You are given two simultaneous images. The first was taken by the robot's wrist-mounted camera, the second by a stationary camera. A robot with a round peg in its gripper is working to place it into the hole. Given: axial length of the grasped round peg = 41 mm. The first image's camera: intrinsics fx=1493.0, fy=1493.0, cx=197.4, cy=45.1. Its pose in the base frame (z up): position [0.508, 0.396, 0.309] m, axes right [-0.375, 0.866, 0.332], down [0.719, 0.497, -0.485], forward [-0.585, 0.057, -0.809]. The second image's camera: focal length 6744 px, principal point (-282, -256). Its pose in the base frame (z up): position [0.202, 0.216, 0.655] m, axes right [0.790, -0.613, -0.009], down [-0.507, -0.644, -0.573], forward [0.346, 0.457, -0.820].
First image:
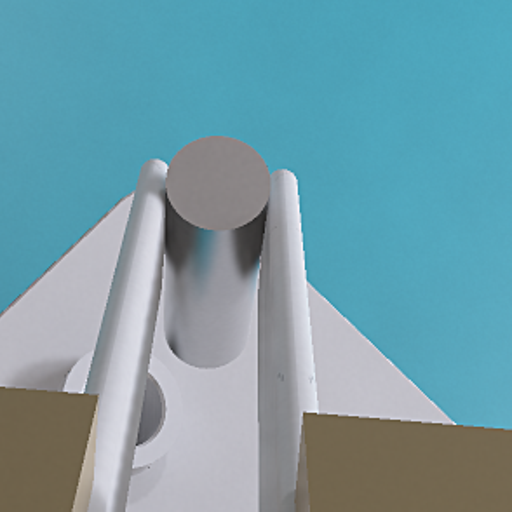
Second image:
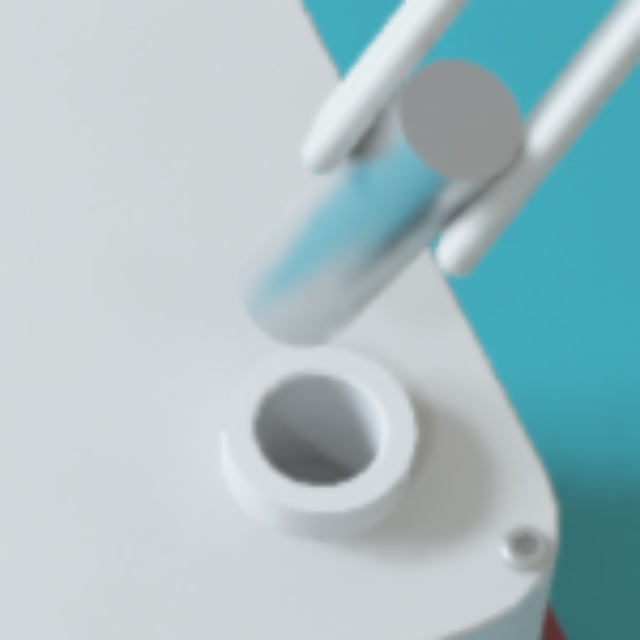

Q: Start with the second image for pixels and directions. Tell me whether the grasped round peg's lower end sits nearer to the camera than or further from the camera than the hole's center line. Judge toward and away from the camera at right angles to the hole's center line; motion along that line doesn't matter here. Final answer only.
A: nearer

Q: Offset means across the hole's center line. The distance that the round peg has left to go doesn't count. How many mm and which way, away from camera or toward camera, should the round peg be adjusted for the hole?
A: 1.4 mm away from the camera.

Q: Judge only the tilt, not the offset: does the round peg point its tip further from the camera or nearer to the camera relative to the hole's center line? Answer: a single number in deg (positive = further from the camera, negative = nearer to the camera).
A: 7

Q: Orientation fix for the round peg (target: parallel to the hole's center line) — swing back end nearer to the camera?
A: no

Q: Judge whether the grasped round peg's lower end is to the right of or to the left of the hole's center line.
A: left

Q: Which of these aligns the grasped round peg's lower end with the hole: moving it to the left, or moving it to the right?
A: right

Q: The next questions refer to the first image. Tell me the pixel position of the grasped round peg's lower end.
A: (206, 327)

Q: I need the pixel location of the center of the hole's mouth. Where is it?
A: (123, 405)

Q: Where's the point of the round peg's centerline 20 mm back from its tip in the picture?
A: (211, 263)

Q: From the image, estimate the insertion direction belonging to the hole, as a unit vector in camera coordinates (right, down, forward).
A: [-0.33, 0.49, 0.81]

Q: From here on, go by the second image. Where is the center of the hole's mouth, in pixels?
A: (319, 428)

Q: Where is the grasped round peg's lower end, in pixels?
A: (297, 289)

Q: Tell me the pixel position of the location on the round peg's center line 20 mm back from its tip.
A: (374, 209)

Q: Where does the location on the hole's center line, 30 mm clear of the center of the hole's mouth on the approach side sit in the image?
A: (341, 260)

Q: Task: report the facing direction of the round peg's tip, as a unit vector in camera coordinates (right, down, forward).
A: [-0.26, 0.42, 0.87]

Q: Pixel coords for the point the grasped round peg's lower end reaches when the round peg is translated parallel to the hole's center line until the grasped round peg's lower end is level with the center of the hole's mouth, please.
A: (279, 436)

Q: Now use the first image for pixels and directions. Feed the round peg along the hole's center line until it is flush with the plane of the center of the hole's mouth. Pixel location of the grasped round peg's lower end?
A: (143, 389)
